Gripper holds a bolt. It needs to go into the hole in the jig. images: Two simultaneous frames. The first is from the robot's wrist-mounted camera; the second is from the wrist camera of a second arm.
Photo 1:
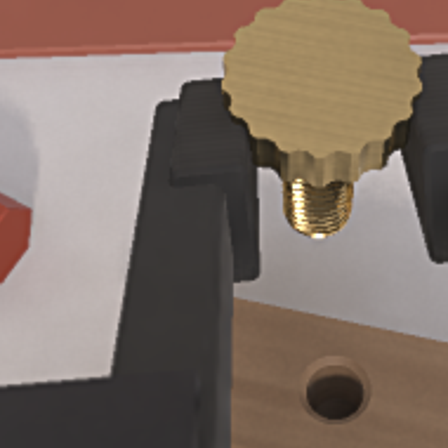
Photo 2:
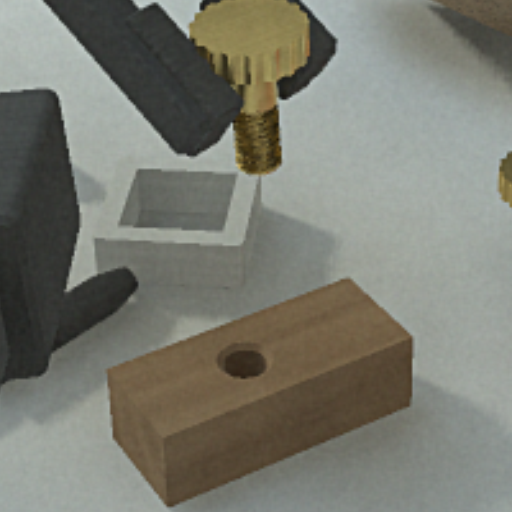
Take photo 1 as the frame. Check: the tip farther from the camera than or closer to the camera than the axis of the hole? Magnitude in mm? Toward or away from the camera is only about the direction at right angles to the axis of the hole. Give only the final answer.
4.8 mm farther
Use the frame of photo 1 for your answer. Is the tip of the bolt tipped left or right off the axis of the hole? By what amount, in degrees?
3 degrees left
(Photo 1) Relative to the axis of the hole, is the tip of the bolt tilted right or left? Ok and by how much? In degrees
3 degrees left
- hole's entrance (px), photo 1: (334, 389)
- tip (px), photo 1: (317, 209)
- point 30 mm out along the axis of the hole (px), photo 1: (326, 302)
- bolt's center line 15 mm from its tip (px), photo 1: (319, 138)
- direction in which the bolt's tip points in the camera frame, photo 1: [0.07, 0.52, 0.85]
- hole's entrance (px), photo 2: (244, 359)
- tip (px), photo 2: (259, 163)
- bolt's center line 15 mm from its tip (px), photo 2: (253, 87)
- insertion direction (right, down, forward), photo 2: [0.04, 0.83, 0.55]
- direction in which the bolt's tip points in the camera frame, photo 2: [0.08, 0.81, 0.59]
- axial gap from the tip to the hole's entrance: 45.0 mm
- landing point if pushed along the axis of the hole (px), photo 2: (265, 370)
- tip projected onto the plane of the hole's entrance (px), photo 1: (330, 358)
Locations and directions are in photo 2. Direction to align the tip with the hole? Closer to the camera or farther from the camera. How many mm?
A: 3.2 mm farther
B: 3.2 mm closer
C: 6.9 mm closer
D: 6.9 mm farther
A
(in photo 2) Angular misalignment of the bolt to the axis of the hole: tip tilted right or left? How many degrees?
2 degrees right
